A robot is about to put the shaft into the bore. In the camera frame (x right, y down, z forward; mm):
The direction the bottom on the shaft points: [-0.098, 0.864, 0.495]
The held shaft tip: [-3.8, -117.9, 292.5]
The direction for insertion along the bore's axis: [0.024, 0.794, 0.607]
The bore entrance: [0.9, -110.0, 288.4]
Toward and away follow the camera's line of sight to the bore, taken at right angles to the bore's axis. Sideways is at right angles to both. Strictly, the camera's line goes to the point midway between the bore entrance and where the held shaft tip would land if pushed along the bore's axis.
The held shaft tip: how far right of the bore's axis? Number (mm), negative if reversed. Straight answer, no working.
-4.5
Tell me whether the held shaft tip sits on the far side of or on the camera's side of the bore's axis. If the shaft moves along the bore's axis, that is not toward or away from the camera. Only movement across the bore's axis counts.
Far side
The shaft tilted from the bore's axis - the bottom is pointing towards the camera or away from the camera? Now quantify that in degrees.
7.5° towards
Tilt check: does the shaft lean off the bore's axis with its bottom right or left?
Left
